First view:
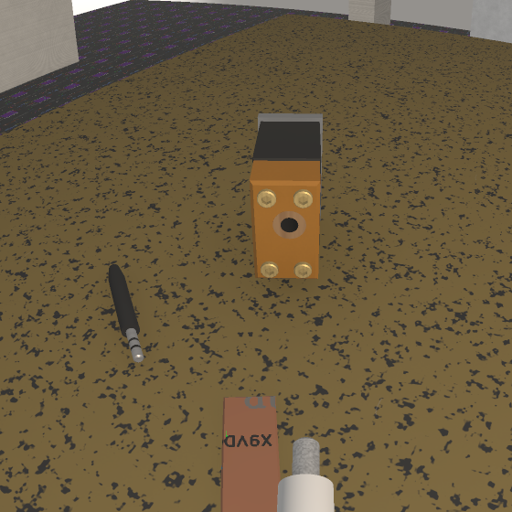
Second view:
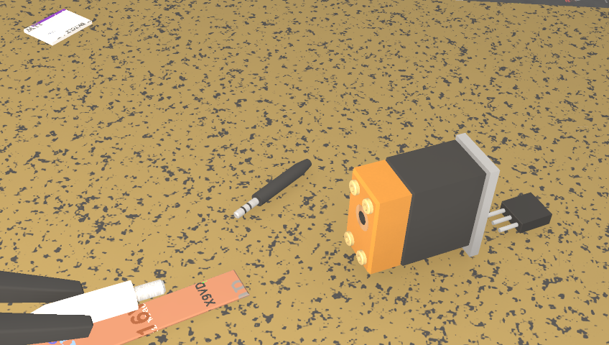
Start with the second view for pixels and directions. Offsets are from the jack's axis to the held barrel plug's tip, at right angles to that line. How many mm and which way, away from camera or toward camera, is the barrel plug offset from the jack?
4 mm toward the camera.
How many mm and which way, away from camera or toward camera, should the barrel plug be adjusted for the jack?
4 mm away from the camera.
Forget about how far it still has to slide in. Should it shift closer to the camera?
No
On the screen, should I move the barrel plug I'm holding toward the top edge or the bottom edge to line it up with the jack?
top
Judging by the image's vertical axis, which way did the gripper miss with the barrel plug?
Down
